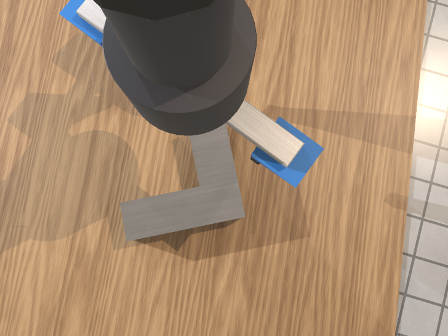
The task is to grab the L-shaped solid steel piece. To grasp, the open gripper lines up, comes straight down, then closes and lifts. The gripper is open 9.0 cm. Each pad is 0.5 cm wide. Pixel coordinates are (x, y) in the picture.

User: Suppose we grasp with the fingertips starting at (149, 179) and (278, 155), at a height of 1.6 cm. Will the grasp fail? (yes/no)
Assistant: no
